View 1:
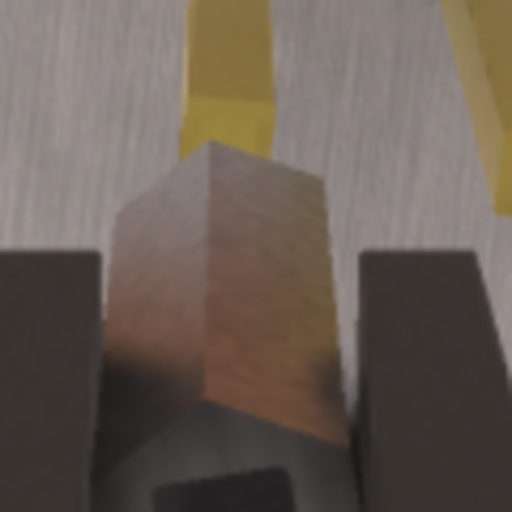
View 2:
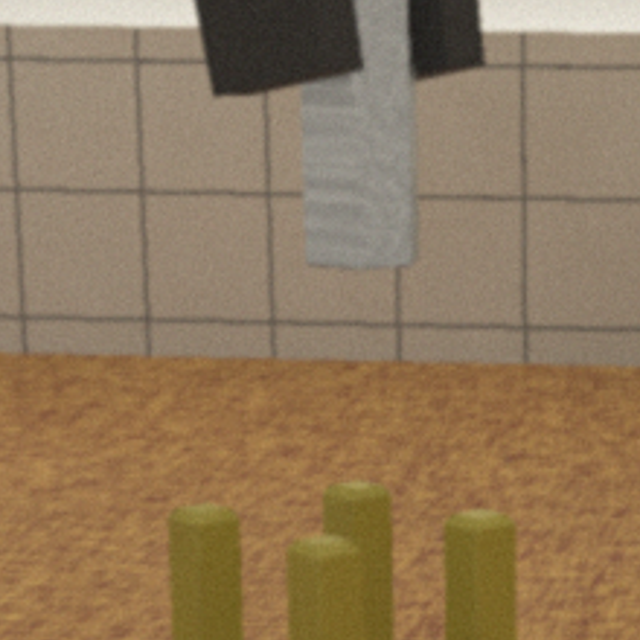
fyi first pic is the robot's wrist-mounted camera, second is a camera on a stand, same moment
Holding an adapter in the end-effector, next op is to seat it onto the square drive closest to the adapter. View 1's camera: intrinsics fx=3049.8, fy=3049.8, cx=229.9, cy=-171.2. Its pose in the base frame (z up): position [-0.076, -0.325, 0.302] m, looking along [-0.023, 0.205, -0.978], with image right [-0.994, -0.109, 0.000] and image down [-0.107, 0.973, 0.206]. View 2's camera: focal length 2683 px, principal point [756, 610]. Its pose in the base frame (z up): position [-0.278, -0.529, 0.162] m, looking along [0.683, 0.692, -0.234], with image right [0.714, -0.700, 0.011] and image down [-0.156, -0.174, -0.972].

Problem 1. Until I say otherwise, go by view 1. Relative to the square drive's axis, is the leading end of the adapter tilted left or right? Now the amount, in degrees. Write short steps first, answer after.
Leading end at [230, 252]
30 mm back along its center line: [230, 453]
If it were straight, that would be at [230, 453]
The difference has a component of 0.0 px left
At about 19.61 px/mm, that's 0.0 / 19.61 = 0.0 mm
Its back end leans asin(0.0 / 30) = 0° that way
So: 0°
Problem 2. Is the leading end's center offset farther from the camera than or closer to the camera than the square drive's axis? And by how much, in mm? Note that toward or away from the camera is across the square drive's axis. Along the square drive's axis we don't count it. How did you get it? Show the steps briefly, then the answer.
View 1: leading end at [230, 252], square drive at [226, 148]
View 2: leading end at [363, 263], square drive at [356, 484]
Let g be the gap along the axis, d the offset away from view 1's camera, and s the offset to the right in view 1
s ≈ 0.2 mm
In view 1 it looks 6.3 mm out along the axis: 0.31 g + 0.95 d = 6.3
In view 2 it looks 26.8 mm out along the axis: 0.98 g + 0.14 d - 0.13 s = 26.8
Solving: g = 27.7 mm, d = -2.4 mm
So: Closer, 2.4 mm
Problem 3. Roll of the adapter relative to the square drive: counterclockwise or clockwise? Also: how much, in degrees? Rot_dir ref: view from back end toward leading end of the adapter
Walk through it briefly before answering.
Across its leading end, its midline runs from [126, 269] to [334, 234]
Matched to the square drive, that would run from [125, 241] to [335, 263]
So it's rolled about 16° counterclockwise
So: Counterclockwise, 16°
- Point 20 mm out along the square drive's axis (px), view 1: [226, 246]
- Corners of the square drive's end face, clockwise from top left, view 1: [193, 108], [268, 116], [259, 187], [185, 179]
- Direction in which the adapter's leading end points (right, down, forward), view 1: [0.00, -0.21, 0.98]
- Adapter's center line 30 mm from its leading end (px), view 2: [357, 10]
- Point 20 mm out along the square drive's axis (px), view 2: [352, 324]
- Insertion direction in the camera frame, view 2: [-0.01, 0.97, 0.23]
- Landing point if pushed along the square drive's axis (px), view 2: [368, 487]
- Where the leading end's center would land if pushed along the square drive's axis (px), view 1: [230, 115]
